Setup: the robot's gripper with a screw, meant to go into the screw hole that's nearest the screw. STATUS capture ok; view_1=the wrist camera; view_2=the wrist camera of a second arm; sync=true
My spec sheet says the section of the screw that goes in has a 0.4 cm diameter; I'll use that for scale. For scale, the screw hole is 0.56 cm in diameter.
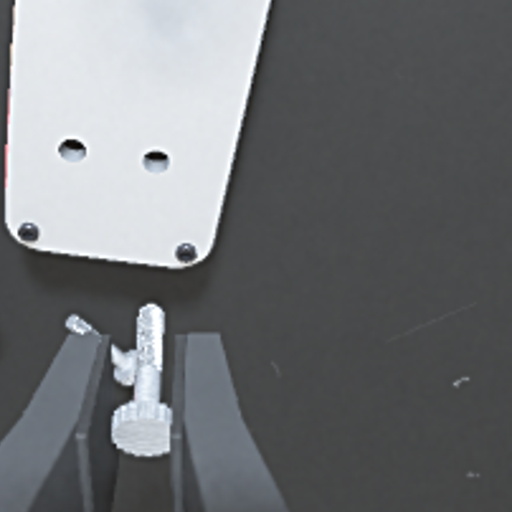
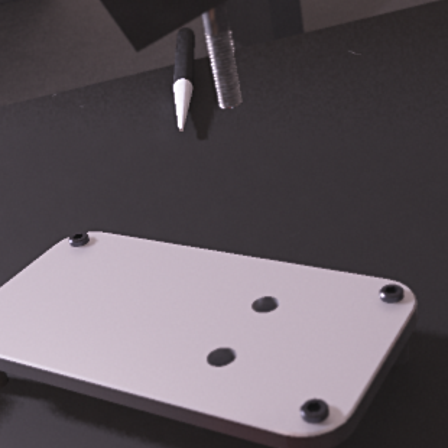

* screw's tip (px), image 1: [151, 313]
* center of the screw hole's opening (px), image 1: [156, 162]
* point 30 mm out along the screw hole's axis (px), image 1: [149, 266]
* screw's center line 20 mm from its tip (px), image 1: [146, 413]
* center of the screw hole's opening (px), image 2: [265, 304]
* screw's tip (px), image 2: [231, 104]
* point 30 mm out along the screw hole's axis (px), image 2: [240, 165]
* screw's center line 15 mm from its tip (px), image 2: [215, 15]
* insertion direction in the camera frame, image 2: [0.13, 0.84, 0.53]
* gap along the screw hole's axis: 41.0 mm
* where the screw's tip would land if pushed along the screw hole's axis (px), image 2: [266, 302]
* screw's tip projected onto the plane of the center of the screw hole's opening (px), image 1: [159, 161]
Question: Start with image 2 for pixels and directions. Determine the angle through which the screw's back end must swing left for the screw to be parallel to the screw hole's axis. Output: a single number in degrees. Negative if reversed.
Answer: 0.0
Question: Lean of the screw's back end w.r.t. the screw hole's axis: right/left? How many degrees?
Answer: 0.0°
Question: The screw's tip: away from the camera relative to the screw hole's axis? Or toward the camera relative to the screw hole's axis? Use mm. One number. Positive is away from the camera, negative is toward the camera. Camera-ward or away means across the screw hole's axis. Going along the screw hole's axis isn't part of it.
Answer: 0.7
